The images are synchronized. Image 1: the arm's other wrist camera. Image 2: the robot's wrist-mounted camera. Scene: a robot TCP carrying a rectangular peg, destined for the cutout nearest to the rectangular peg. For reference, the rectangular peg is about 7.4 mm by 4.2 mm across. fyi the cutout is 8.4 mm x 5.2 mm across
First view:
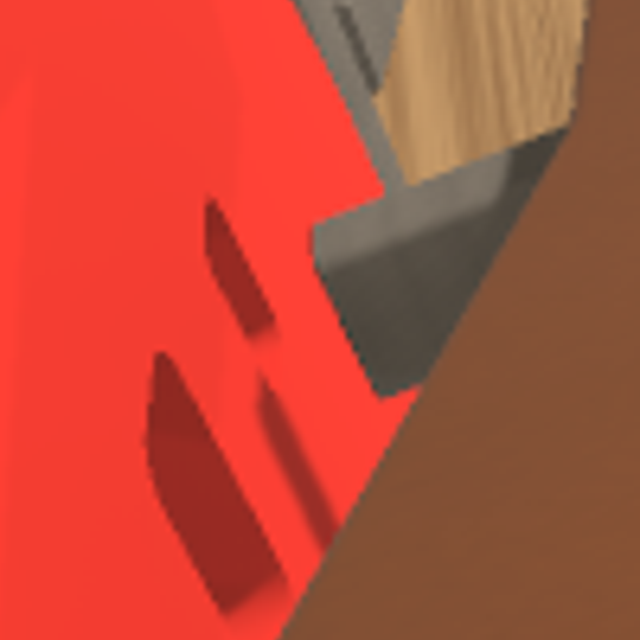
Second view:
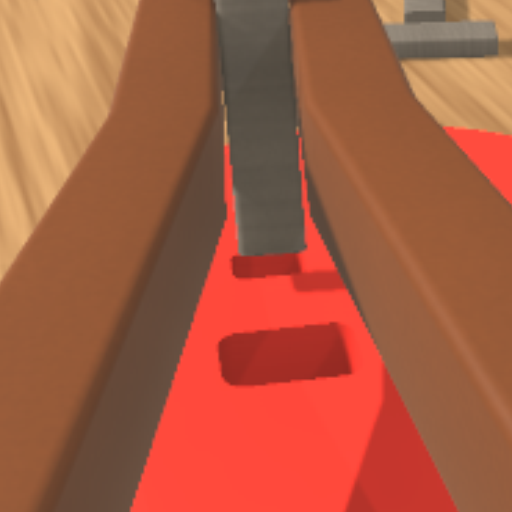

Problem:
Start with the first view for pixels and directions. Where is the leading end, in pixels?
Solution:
[344, 313]
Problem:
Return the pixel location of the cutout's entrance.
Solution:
[244, 294]
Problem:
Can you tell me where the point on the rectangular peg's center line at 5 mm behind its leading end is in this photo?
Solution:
[455, 270]
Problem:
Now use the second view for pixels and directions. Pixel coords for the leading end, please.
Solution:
[272, 246]
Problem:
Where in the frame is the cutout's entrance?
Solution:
[268, 263]
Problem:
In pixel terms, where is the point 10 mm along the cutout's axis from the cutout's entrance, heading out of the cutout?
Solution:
[263, 187]
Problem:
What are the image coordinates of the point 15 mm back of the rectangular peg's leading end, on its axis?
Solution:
[261, 120]
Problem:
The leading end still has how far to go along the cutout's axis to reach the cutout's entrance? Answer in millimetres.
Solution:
4.6 mm
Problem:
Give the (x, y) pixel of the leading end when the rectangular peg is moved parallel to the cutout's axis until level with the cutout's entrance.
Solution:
[274, 281]
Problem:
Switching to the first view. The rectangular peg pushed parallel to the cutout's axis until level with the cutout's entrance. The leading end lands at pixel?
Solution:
[242, 347]
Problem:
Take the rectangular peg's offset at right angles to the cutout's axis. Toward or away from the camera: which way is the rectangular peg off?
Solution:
Toward the camera
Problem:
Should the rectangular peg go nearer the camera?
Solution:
No
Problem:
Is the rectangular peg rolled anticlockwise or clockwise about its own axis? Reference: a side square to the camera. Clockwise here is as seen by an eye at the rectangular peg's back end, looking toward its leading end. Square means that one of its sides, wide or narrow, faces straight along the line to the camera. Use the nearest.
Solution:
Anticlockwise
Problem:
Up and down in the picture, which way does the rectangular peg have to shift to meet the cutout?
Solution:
Up
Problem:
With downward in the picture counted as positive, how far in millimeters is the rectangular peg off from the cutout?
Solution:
+2.1 mm
